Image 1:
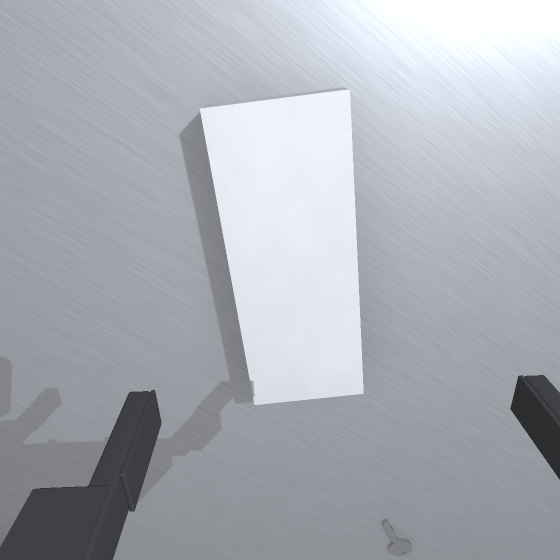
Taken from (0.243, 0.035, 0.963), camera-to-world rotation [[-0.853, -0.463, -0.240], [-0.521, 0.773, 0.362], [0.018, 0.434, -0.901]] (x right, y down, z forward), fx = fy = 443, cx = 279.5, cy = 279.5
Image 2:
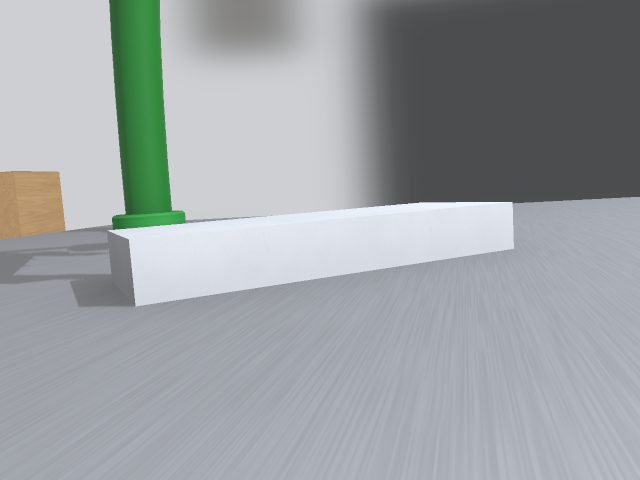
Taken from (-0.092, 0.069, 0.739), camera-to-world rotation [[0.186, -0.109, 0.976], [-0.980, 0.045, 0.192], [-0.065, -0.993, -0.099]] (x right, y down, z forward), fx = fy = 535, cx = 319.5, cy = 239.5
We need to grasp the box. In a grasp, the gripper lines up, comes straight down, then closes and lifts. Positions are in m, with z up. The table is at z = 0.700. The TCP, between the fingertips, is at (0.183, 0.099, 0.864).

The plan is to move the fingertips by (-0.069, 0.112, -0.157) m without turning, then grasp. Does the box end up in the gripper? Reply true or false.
false
